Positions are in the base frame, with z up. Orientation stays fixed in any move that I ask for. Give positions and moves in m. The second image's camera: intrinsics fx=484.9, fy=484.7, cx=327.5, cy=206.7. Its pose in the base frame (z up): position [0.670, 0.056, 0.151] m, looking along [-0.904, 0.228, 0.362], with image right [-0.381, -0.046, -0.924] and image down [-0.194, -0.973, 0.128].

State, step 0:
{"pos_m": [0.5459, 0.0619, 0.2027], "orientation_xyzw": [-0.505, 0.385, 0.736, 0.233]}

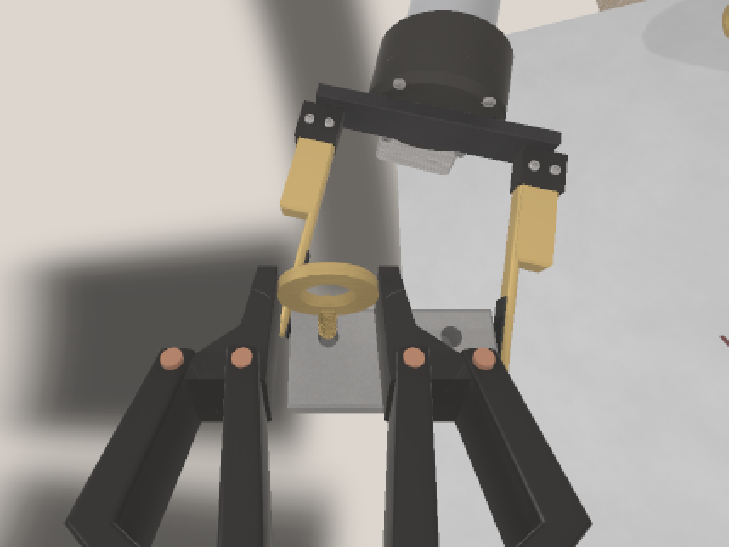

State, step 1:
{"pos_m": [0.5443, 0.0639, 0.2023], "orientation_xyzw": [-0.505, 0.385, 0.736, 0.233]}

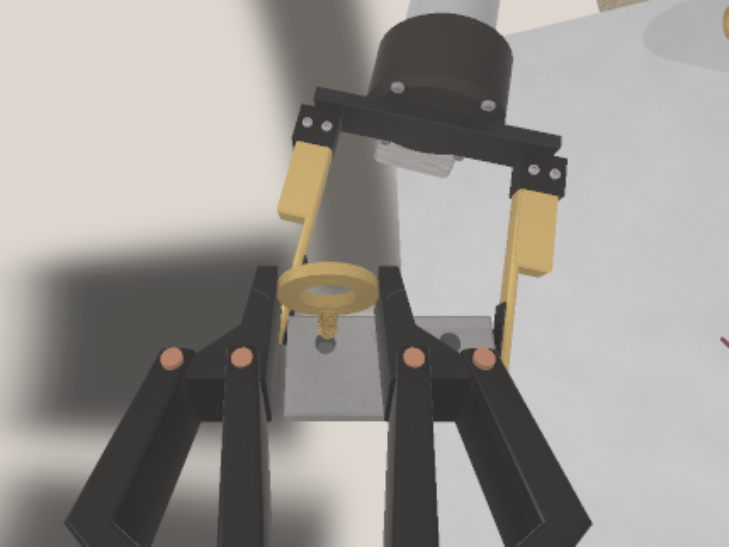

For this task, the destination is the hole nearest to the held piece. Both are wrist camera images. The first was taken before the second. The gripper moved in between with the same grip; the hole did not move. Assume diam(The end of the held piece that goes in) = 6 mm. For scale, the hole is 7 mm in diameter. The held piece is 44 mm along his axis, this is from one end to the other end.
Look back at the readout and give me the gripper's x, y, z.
[0.5443, 0.0639, 0.2023]
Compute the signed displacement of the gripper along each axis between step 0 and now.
[-0.0016, 0.0020, -0.0004]
